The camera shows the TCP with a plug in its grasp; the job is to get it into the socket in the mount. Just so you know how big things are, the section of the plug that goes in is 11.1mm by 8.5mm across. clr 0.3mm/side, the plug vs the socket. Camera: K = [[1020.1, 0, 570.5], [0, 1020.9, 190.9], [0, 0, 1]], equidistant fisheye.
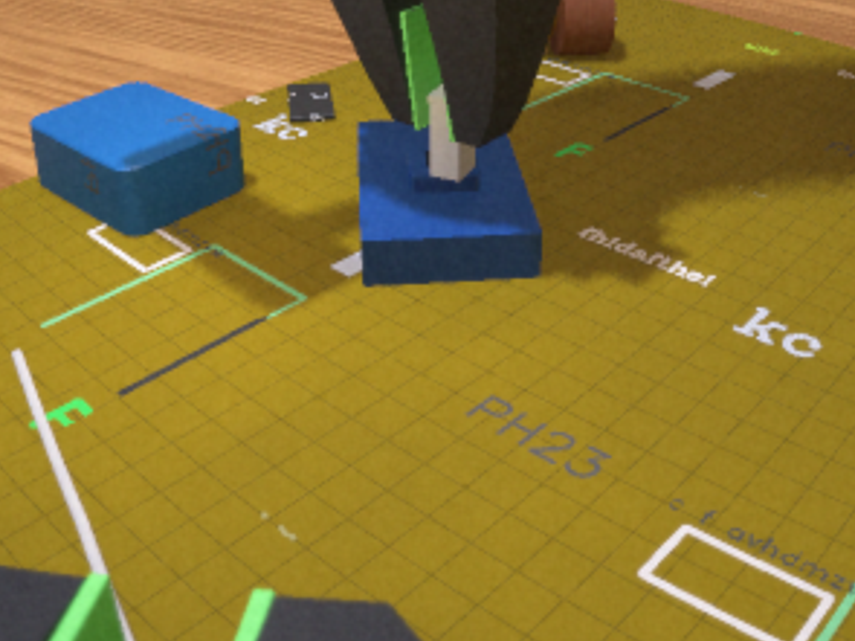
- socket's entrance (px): (442, 159)
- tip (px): (453, 171)
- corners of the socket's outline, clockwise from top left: (424, 150), (457, 149), (461, 167), (427, 168)
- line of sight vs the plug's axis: 64°
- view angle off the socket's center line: 65°
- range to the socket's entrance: 27.6 cm
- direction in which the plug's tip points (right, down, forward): [-0.05, 0.89, 0.45]
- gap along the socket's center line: 0.2 mm
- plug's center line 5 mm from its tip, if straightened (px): (453, 153)
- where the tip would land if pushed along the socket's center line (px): (453, 171)
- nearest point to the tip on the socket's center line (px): (442, 158)

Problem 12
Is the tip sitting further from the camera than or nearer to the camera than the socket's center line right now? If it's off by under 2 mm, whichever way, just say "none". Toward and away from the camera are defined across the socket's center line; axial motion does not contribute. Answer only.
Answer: nearer

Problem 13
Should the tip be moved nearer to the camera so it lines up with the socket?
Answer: no

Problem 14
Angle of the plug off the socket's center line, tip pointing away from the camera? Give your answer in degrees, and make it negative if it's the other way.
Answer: 0

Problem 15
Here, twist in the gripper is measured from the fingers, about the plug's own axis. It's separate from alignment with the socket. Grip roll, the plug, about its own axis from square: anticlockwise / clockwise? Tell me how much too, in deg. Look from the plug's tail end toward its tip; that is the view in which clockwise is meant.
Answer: Can't tell exactly from this view: probably between 20° anticlockwise and 52° anticlockwise. A closer look or another angle would help.

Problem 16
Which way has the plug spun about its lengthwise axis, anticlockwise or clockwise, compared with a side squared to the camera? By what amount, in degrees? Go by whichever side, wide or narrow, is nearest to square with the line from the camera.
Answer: Unclear from this view: probably between 45° clockwise and 12° clockwise. I'd look again from closer, or from another side.

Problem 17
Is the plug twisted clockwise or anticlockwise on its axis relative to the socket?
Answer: clockwise
